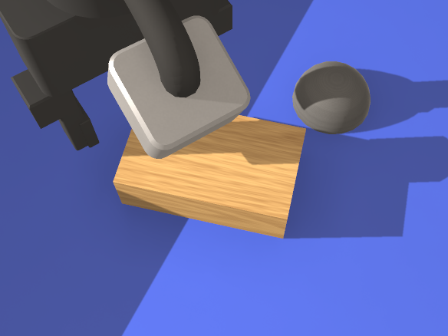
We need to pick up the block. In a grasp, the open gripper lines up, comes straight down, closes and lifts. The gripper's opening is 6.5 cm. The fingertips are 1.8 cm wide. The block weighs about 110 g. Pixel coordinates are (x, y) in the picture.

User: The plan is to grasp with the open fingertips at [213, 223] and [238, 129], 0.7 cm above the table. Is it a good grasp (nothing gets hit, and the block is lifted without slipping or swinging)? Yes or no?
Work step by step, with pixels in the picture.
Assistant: Way in: clear.
The fingers overlap it by 2.4 cm from their tips.
Width at the pads: 5.8 cm
Once gripped, the pads press on it head-on.
Weight: about 110 g
Center of mass: [212, 166], 0.8 cm horizontally from the middle of where it's gripped
The pads can hold that.
Answer: Yes
